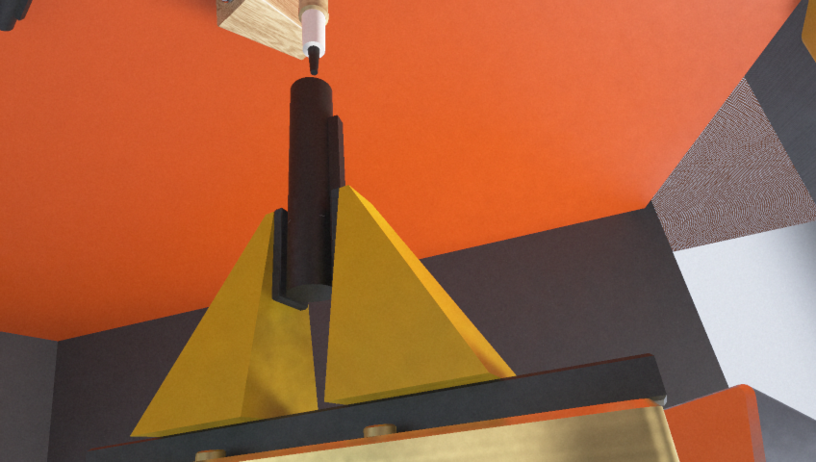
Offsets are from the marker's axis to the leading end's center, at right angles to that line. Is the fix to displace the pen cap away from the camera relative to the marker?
No

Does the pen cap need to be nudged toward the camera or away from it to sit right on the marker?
Toward it

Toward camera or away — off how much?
1.6 mm away from the camera.

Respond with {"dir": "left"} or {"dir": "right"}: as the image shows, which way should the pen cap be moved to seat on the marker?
{"dir": "right"}

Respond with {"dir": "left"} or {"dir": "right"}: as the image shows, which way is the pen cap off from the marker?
{"dir": "left"}
